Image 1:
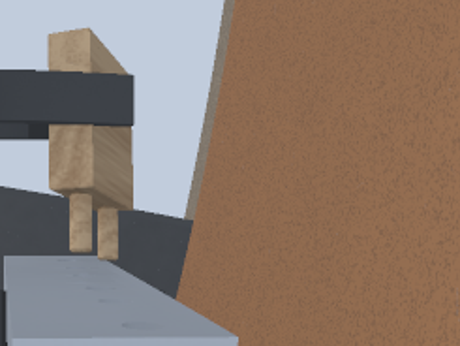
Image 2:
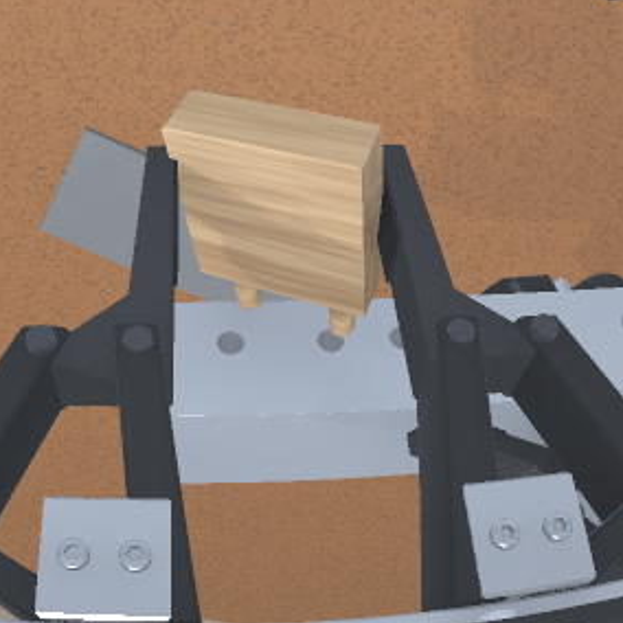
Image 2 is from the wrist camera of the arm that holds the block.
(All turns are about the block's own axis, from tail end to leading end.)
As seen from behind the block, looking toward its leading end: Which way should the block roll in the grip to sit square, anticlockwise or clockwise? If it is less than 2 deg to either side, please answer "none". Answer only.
Anticlockwise
